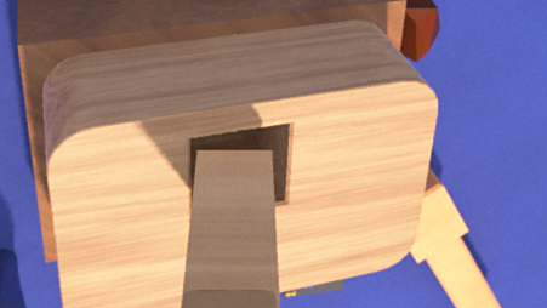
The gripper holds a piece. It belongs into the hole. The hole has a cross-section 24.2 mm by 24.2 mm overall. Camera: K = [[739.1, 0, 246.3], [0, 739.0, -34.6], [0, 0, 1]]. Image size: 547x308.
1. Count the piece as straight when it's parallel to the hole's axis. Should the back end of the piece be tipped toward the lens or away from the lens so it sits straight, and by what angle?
Away from the lens, 9°
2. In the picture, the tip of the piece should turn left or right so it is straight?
left
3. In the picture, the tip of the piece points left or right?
right
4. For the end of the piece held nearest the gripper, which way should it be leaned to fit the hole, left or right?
right
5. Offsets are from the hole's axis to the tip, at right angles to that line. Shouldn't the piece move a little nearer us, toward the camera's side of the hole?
No
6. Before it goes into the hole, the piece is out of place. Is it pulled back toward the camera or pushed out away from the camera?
Pulled back
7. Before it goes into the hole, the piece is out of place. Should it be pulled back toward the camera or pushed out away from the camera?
Pushed out
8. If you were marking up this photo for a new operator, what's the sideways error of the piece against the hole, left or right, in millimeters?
Left, 1.8 mm
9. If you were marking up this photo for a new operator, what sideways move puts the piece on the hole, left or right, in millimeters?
Right, 1.8 mm
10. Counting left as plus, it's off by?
1.8 mm
